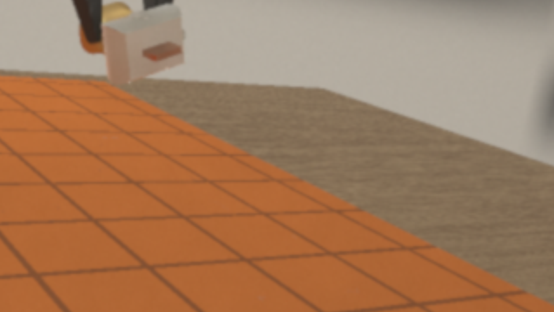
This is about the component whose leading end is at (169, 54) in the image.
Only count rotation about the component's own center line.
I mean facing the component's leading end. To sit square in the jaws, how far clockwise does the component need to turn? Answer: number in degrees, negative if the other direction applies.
19
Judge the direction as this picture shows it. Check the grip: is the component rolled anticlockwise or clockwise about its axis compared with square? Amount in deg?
19° anticlockwise
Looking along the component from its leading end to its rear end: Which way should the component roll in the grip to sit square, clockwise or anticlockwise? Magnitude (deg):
19° clockwise
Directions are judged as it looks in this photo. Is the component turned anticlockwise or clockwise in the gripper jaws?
anticlockwise
